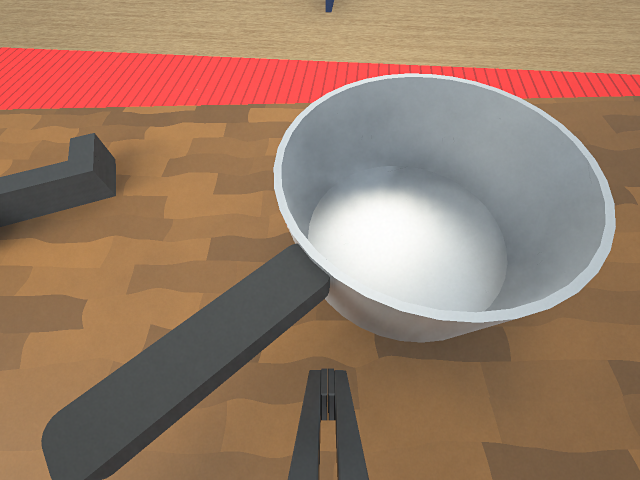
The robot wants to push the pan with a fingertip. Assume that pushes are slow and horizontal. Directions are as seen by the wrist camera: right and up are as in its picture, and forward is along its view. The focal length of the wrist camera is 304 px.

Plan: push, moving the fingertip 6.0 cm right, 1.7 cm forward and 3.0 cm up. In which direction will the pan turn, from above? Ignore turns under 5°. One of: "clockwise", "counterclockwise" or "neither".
counterclockwise

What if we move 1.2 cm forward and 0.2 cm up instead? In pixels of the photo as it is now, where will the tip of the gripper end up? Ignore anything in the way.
(327, 362)

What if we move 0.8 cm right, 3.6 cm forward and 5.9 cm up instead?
(341, 234)

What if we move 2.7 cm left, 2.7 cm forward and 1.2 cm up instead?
(270, 331)

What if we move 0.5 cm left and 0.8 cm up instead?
(315, 359)

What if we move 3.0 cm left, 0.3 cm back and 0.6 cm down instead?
(253, 399)

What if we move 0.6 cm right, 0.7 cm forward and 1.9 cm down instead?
(341, 415)

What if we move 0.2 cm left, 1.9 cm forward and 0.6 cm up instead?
(322, 348)
